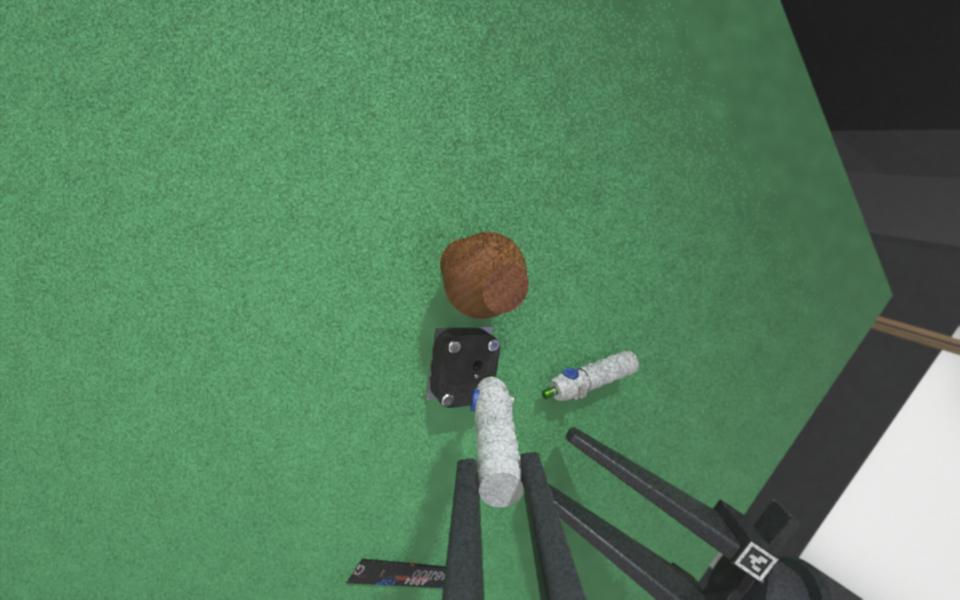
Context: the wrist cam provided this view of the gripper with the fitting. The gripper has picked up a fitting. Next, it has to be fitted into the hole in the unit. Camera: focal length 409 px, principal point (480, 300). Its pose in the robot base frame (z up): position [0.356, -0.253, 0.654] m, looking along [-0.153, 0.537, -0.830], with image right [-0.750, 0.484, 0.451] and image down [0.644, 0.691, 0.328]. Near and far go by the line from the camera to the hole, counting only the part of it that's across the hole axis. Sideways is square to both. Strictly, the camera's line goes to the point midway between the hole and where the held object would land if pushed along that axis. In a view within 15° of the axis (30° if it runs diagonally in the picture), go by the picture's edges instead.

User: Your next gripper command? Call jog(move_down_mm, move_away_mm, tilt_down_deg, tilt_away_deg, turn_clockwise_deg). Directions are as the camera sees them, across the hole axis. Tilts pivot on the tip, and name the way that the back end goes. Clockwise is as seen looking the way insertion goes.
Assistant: jog(-1.3, -1.7, -21, 16, 0)
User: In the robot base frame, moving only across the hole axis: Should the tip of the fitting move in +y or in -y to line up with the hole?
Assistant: -y
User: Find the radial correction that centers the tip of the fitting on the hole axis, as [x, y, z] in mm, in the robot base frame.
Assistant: [-1.0, -1.8, -0.2]
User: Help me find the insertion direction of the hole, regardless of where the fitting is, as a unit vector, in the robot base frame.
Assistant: [0.06, 0.06, -1.00]
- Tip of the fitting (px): (489, 379)
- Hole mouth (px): (477, 365)
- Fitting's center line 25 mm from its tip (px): (492, 408)
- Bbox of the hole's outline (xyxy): [472, 360, 482, 370]
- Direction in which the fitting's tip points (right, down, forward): [-0.03, -0.35, 0.94]
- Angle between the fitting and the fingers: 0.0 deg
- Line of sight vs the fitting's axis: 31.3 deg
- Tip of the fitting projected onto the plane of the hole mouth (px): (478, 369)
